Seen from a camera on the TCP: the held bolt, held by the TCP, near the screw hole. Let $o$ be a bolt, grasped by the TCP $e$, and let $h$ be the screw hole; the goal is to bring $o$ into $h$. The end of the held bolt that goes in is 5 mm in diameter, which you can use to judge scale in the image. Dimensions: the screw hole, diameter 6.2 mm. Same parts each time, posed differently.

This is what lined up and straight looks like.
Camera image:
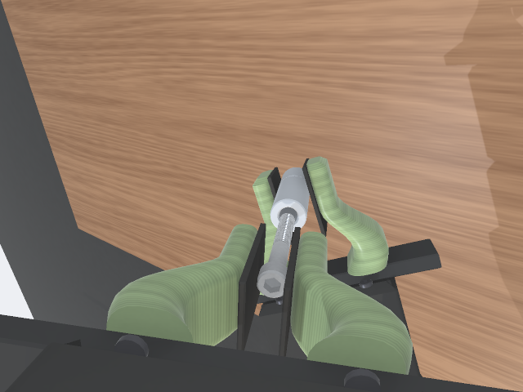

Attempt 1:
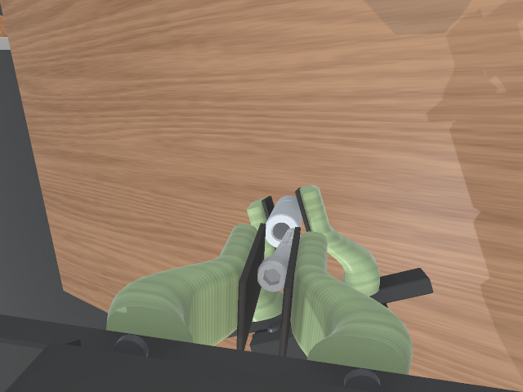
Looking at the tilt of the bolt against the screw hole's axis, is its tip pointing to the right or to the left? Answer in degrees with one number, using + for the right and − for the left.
4
